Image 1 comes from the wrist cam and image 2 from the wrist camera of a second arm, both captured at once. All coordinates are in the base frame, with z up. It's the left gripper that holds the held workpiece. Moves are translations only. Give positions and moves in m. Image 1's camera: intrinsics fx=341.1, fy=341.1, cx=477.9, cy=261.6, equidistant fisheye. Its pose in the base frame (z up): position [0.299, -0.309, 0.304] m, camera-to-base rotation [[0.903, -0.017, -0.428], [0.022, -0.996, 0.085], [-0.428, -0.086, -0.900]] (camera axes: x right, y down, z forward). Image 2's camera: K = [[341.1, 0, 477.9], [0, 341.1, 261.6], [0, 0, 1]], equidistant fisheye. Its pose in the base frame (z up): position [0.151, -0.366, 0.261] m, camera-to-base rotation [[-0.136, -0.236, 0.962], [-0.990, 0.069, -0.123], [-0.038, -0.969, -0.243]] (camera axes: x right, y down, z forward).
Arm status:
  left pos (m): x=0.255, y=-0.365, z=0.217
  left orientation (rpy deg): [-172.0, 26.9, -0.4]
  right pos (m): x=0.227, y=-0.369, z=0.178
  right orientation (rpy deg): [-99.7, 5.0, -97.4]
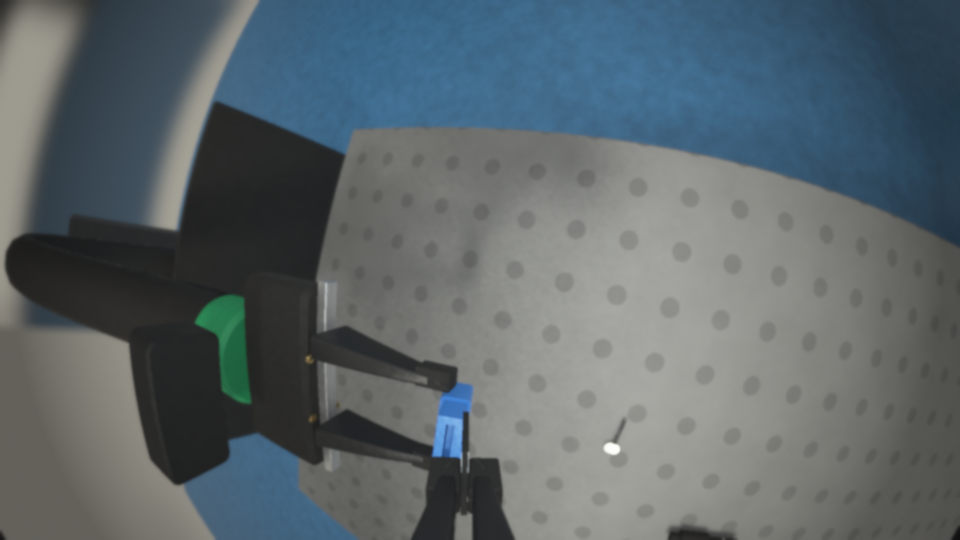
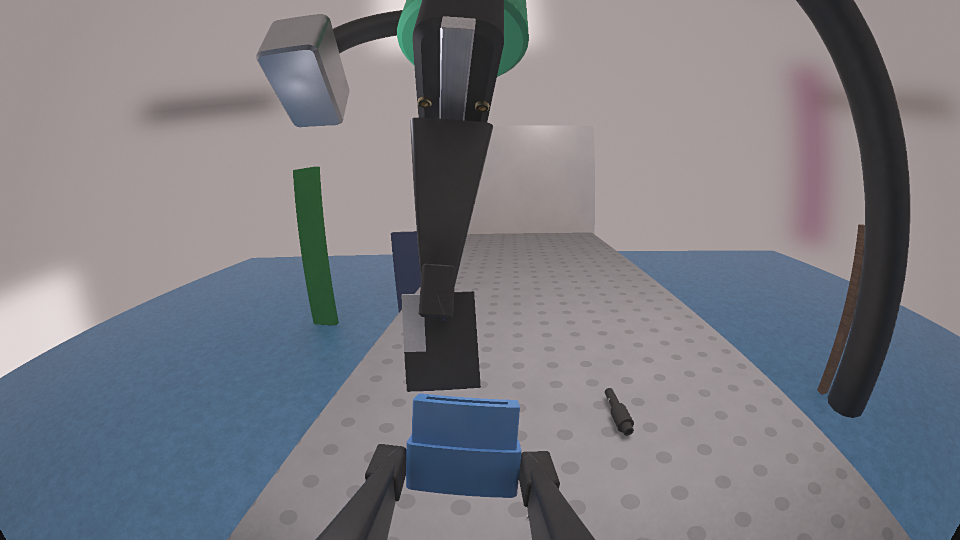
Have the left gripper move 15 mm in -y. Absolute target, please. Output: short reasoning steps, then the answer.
Now at x=0.255, y=-0.365, z=0.217
Move by x=0.000, y=-0.015, z=0.000
x: 0.255 + 0.000 = 0.255
y: -0.365 - 0.015 = -0.380
z: 0.217 + 0.000 = 0.217
So: x=0.255, y=-0.380, z=0.217
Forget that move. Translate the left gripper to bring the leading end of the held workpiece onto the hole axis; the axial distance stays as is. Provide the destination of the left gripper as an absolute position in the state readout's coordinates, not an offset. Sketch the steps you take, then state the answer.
Now at x=0.255, y=-0.365, z=0.217
Move by x=-0.007, y=-0.007, z=0.002
x: 0.255 - 0.007 = 0.248
y: -0.365 - 0.007 = -0.372
z: 0.217 + 0.002 = 0.219
So: x=0.248, y=-0.372, z=0.219
